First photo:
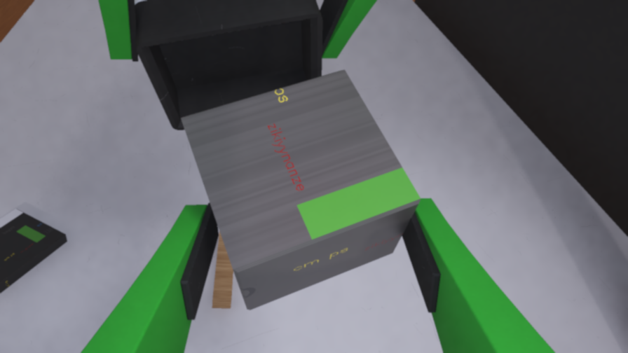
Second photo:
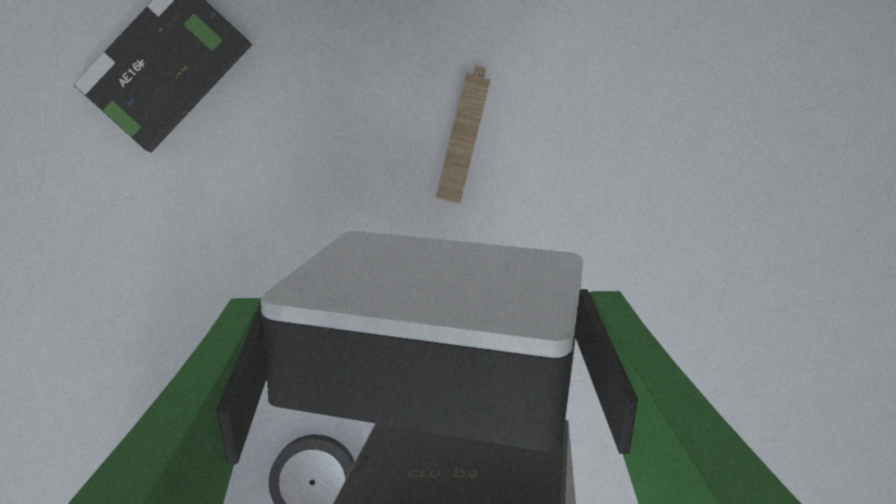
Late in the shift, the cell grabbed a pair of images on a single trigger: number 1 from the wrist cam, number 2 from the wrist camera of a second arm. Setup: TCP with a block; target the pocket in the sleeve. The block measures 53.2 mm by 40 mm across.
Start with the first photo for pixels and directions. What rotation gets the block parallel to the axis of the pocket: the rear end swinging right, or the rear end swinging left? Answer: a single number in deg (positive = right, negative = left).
-9
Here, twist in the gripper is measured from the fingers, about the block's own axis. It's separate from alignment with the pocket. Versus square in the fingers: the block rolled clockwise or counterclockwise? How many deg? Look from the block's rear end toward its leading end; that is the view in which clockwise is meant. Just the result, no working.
clockwise, 2 degrees
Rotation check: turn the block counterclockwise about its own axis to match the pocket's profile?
yes
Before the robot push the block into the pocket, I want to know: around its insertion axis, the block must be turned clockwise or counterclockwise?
Counterclockwise
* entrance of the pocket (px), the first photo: [240, 78]
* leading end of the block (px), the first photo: [268, 128]
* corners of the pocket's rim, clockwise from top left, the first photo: [149, 50], [311, 22], [312, 99], [181, 124]
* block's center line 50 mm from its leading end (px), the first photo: [325, 257]
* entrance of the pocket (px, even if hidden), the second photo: [434, 369]
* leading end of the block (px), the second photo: [455, 463]
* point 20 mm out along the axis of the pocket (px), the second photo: [432, 442]
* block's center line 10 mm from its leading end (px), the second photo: [460, 498]
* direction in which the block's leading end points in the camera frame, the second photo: [-0.13, -0.95, -0.30]
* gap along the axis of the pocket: 24.8 mm
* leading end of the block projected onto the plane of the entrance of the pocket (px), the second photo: [458, 373]
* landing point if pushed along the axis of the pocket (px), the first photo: [255, 75]
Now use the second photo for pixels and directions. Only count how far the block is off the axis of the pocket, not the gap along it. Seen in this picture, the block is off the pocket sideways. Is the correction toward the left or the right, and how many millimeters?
Toward the left, 5.5 mm
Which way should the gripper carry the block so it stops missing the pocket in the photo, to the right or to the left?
It should carry it to the left.
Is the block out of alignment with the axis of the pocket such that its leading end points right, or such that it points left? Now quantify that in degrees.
left, 9 degrees
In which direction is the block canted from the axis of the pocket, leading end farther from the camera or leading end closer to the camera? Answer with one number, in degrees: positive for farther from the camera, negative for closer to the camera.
2
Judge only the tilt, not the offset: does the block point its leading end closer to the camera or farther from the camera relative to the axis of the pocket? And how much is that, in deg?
farther, 2 degrees
